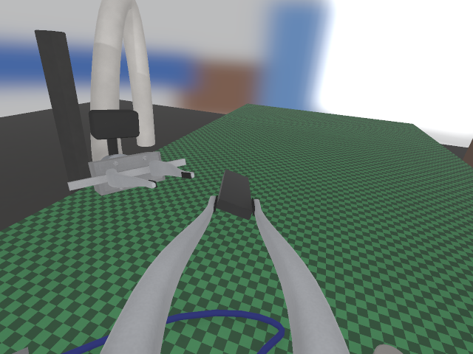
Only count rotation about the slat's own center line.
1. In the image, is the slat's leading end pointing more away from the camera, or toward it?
away
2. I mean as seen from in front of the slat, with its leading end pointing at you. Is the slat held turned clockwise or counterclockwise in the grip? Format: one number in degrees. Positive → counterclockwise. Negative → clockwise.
+17.3
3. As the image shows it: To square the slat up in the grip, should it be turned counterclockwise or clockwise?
counterclockwise
